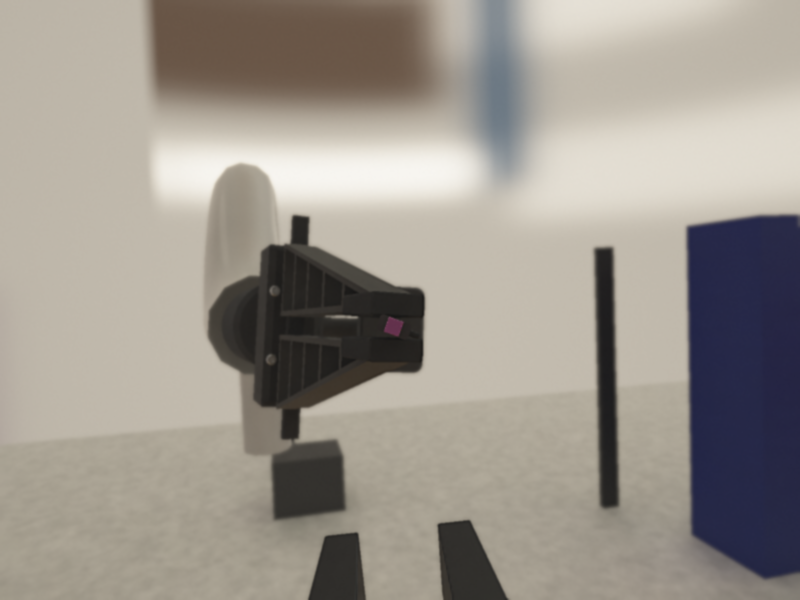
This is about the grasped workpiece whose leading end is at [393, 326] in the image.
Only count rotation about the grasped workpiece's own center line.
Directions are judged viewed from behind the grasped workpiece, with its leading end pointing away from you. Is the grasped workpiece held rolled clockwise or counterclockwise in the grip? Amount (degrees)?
18° counterclockwise
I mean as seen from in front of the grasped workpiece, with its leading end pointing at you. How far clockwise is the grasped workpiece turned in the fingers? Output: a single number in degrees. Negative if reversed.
+18
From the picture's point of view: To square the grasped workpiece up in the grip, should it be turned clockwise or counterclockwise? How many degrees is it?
18° counterclockwise
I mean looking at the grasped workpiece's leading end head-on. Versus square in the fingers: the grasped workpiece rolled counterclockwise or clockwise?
clockwise
